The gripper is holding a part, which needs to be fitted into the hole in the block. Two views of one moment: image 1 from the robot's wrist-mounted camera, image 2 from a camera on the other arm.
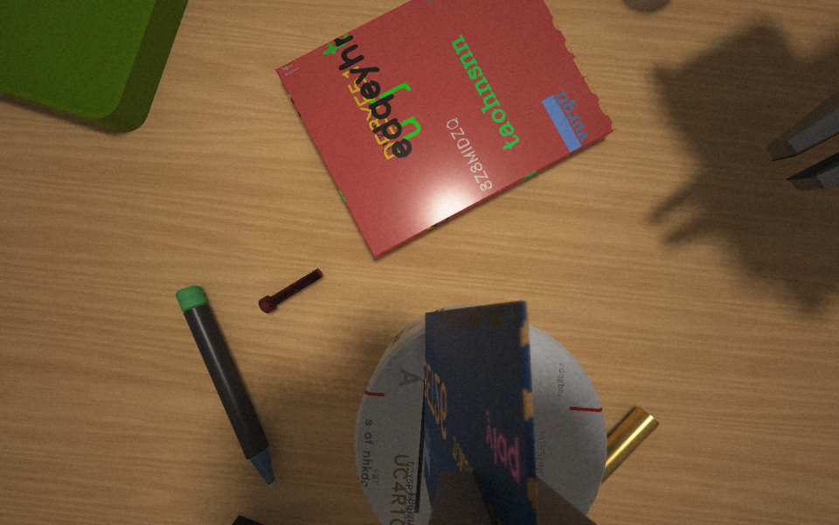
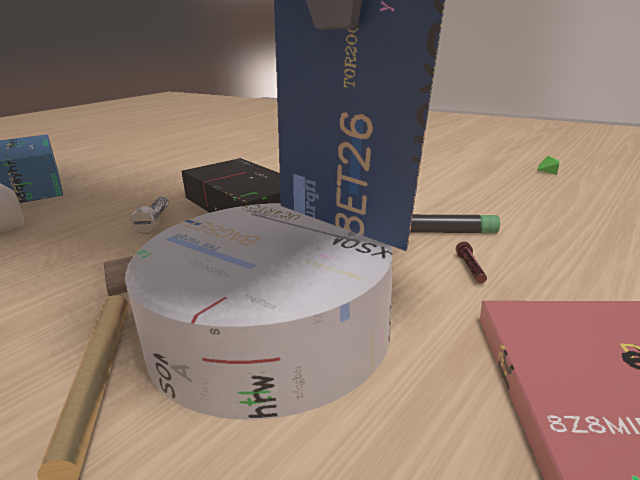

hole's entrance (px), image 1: [422, 436]
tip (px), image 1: [425, 389]
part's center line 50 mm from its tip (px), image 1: [454, 447]
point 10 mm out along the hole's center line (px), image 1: [422, 452]
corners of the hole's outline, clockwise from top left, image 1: [425, 362], [429, 363], [419, 511], [414, 510]
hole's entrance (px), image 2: [301, 227]
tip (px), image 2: [339, 227]
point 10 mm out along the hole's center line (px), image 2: [300, 203]
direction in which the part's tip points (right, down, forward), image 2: [-0.02, 0.83, 0.56]
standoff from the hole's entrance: 4.0 mm
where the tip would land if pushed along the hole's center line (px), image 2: [340, 236]
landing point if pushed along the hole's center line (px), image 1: [425, 385]
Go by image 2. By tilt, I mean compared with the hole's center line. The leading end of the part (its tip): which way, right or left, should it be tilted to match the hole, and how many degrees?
Right, 3°
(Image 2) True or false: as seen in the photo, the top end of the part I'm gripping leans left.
False
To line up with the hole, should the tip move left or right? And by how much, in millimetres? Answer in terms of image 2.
left, 14.5 mm
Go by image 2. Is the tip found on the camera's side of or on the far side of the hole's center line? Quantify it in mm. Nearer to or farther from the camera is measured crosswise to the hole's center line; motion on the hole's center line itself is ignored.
camera's side, 11.1 mm
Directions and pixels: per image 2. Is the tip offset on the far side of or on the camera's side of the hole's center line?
camera's side
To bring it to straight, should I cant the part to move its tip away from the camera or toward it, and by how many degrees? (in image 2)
Tip toward the camera, 10°
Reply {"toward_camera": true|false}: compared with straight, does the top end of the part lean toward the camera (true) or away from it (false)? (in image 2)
{"toward_camera": true}
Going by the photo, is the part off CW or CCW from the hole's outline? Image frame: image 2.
It's off 3° CCW.
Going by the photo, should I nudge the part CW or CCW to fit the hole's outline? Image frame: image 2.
Nudge it 3° CW.
